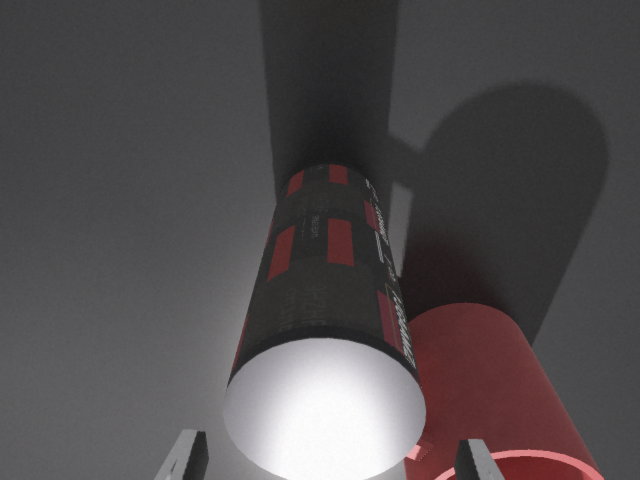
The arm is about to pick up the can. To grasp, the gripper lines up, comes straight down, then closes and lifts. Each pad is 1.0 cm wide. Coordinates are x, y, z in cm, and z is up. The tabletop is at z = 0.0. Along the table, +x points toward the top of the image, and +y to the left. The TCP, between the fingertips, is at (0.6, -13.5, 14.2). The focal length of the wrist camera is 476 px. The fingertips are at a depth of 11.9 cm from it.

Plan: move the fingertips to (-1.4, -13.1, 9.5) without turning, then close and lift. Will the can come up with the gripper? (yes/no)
no
